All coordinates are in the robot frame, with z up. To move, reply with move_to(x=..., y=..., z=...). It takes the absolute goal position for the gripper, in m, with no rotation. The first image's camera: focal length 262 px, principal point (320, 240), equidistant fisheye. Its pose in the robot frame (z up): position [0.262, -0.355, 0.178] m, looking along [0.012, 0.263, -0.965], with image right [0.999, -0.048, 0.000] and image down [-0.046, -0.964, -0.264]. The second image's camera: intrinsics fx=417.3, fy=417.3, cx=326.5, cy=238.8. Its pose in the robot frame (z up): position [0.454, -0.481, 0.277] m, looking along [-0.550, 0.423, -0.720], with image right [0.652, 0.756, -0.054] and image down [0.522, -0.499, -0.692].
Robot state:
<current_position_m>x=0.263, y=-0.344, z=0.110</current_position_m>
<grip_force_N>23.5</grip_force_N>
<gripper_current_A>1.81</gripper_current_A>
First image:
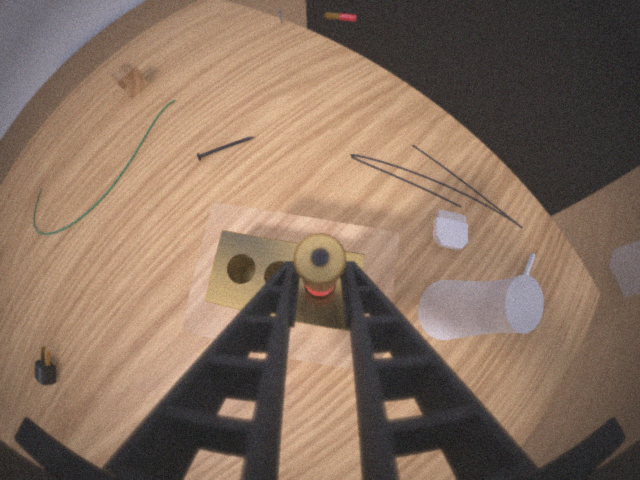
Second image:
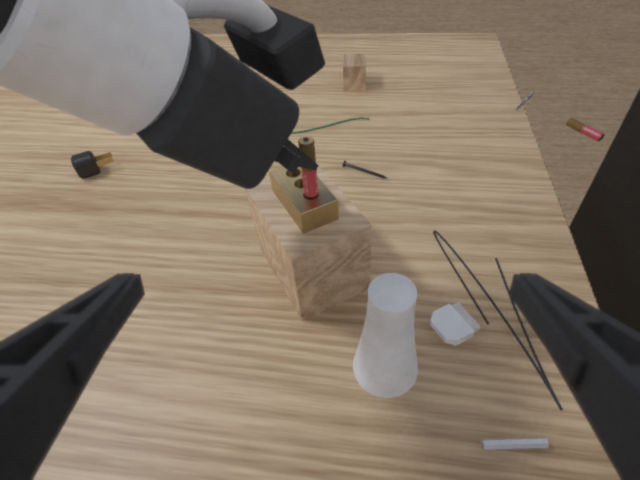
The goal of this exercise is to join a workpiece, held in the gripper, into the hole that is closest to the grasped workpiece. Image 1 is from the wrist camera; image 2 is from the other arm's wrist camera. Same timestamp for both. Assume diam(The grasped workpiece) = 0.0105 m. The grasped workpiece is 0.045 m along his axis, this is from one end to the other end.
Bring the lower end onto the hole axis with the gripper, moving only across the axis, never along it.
move_to(x=0.263, y=-0.345, z=0.110)
